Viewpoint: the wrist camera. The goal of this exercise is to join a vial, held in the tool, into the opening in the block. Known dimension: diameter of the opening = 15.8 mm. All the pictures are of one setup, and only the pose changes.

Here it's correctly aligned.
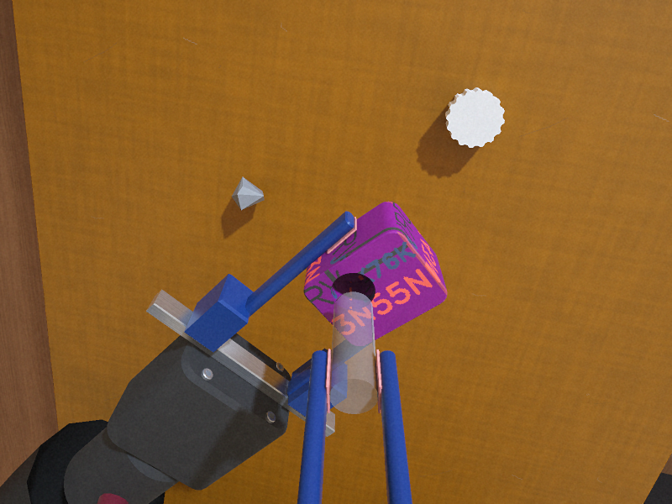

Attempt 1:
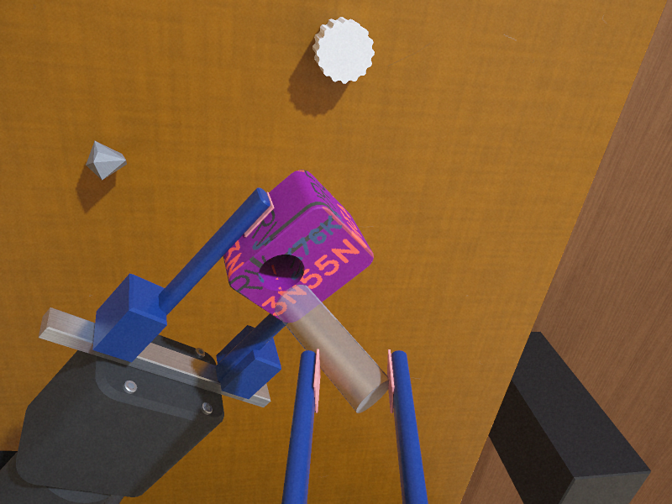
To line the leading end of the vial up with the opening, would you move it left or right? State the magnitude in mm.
Left, 0.1 mm

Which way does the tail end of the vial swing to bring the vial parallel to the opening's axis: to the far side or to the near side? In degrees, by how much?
Near side, 15 deg

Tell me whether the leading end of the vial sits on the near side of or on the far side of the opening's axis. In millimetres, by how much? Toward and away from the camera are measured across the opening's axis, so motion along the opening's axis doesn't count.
0.0 mm

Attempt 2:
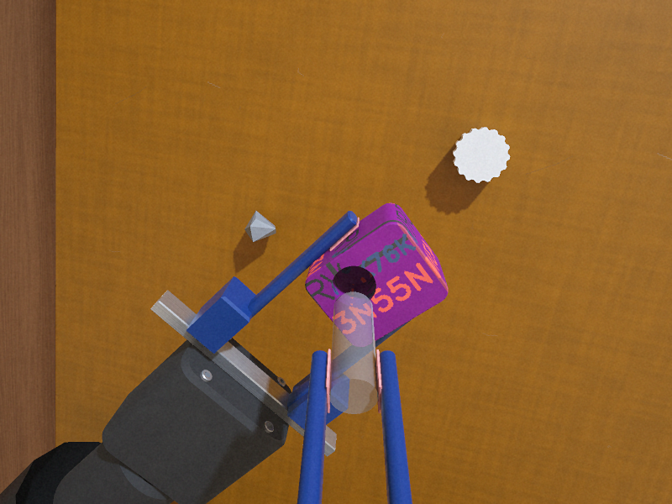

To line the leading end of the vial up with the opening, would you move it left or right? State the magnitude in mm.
Left, 0.2 mm

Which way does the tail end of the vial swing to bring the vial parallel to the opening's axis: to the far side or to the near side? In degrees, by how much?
Near side, 8 deg

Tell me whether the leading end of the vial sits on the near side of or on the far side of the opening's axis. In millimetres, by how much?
Far side, 2.5 mm

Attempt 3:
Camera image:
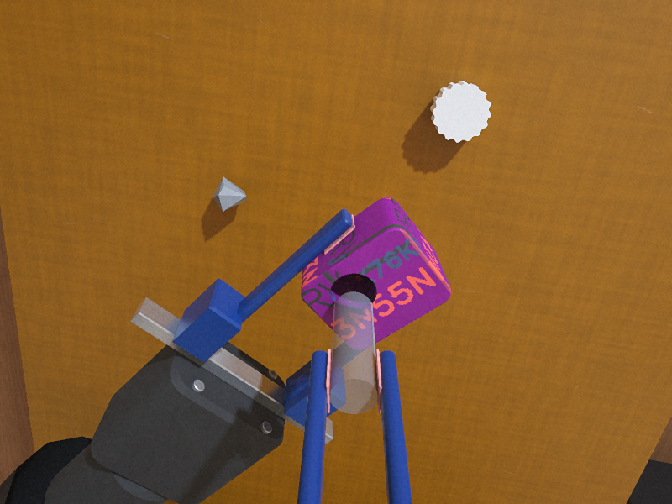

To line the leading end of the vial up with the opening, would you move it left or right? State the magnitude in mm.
Right, 0.5 mm

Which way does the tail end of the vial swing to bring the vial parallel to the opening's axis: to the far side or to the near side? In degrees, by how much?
0 deg

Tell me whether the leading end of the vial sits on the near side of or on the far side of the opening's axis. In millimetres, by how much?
Far side, 4.4 mm
